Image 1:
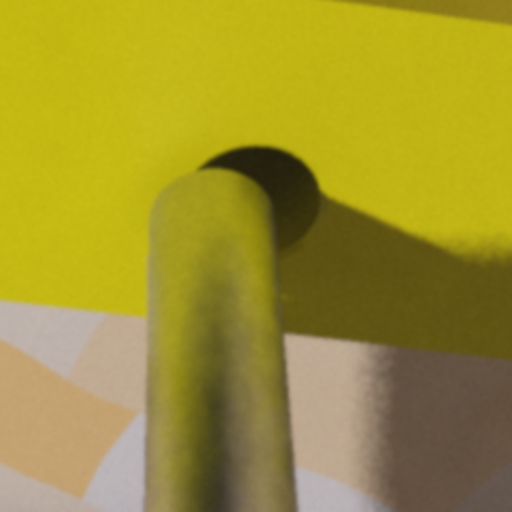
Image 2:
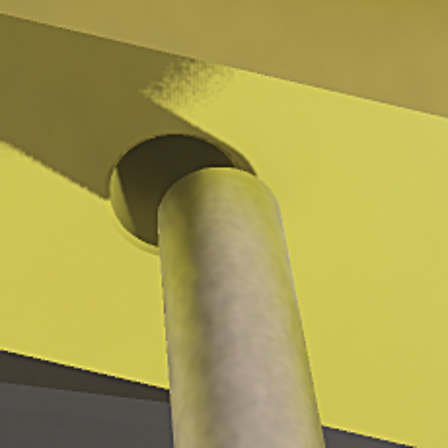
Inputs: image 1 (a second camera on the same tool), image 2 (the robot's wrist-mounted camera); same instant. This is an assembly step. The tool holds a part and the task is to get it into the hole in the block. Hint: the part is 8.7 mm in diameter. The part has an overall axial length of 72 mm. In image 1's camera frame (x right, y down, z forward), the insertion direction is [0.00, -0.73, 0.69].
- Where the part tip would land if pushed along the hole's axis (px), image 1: (210, 204)
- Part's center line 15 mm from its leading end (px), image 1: (216, 361)
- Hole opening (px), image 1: (253, 207)
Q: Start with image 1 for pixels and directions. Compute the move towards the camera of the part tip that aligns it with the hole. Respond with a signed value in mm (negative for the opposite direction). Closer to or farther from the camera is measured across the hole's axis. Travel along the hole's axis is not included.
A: -0.6
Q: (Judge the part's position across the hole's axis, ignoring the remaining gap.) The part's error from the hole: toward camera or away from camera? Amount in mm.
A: Toward camera, 0.6 mm.
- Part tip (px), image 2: (219, 219)
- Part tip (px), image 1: (211, 222)
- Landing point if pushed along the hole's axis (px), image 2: (217, 202)
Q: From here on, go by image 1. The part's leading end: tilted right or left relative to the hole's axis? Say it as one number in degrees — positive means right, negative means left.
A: 1.6
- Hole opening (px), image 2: (175, 196)
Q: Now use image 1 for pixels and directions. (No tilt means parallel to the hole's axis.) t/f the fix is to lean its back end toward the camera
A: false
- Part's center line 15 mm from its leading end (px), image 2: (238, 369)
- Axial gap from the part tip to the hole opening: 2.1 mm
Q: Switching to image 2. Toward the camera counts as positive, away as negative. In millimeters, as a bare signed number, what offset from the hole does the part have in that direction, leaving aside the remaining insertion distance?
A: -0.7
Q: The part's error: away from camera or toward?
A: Away from the camera.
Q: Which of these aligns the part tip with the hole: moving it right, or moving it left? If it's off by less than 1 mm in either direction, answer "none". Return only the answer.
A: Left
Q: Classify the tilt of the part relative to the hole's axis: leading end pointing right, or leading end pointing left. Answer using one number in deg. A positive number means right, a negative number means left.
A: -1.5
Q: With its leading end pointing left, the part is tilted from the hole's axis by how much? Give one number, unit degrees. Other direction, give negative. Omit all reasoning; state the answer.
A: 1.5
